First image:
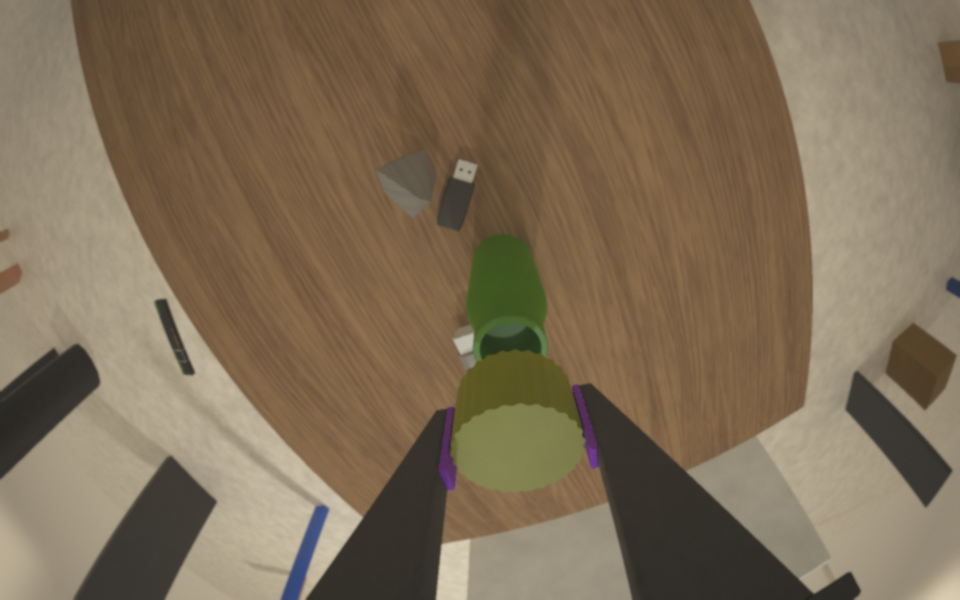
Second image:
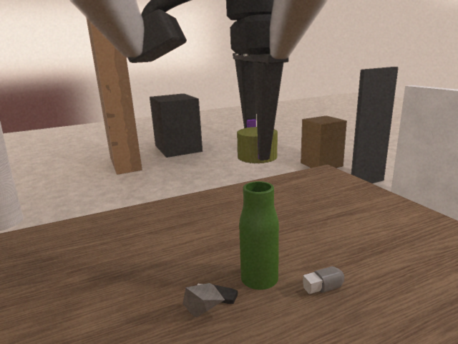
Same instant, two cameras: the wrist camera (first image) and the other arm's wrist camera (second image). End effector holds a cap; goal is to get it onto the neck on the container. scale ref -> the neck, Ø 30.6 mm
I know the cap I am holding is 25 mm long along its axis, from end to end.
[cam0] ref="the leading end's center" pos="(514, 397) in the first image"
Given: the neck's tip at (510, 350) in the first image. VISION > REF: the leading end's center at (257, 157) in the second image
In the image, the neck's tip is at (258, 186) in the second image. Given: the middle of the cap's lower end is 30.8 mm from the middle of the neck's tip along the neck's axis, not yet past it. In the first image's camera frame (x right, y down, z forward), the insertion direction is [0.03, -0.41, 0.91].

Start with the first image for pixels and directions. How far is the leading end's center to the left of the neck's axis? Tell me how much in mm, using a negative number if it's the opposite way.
+0.1

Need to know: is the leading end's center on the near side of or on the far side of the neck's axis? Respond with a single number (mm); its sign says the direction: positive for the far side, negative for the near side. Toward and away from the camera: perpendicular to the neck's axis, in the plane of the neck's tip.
-0.7

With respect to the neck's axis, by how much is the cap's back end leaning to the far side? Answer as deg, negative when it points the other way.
+0.5

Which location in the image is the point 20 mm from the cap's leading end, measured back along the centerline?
(517, 441)

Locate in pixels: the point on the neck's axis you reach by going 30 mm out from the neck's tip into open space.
(514, 397)

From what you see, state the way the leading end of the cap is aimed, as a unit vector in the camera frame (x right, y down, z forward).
[0.03, -0.42, 0.91]

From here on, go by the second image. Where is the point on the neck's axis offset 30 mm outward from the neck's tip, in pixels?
(258, 157)

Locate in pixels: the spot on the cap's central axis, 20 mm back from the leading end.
(257, 136)

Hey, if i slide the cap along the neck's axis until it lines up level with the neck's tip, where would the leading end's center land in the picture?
(257, 186)

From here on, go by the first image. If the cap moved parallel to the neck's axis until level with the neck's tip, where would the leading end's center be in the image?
(510, 348)

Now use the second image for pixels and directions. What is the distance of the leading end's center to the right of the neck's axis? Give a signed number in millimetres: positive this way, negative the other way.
-0.7
